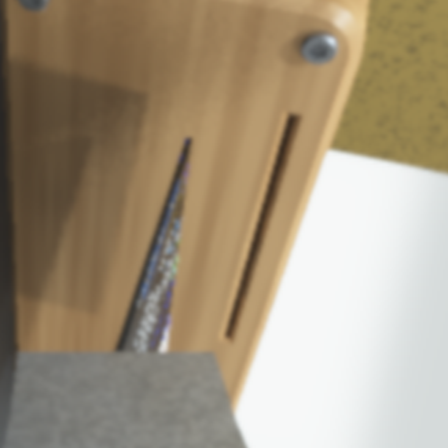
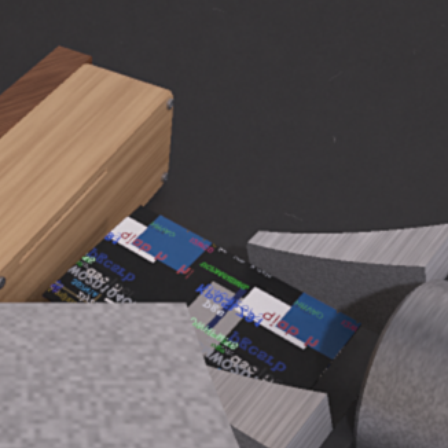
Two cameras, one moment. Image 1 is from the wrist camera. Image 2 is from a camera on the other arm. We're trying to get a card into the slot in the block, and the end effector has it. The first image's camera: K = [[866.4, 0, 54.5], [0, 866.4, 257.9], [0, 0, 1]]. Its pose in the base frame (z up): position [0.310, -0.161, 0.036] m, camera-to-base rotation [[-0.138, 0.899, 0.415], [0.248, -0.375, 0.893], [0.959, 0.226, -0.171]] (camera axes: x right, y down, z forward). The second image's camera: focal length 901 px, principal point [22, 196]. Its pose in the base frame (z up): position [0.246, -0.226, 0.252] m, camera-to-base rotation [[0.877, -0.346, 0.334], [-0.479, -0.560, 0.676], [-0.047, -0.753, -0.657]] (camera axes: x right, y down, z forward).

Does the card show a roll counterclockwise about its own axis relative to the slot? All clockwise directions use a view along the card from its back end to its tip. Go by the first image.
Yes

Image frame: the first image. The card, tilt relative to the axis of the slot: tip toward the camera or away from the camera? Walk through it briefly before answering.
If it were straight, the card would be seen about 51° from end-on
It's seen about 43° from end-on
Its back end leans 51 - 43 = 8° toward the camera, so its tip points away from the camera
So: Away
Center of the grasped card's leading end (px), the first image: [171, 281]
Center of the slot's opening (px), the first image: [254, 245]
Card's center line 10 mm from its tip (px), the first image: [158, 326]
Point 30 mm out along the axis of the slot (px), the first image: [223, 401]
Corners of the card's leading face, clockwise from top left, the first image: [185, 144], [191, 145], [160, 387], [155, 386]
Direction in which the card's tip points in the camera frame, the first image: [0.29, -0.64, 0.71]
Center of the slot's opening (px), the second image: [65, 213]
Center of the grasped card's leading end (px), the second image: [93, 248]
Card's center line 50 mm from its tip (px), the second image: [215, 320]
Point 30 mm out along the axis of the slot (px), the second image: [142, 245]
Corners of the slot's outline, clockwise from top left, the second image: [104, 171], [104, 173], [22, 260], [22, 257]
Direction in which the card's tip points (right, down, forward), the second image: [-0.73, -0.43, 0.53]
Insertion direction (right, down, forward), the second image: [-0.82, -0.35, 0.46]
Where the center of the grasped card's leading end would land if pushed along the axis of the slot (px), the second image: [66, 236]
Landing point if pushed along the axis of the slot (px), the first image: [185, 231]
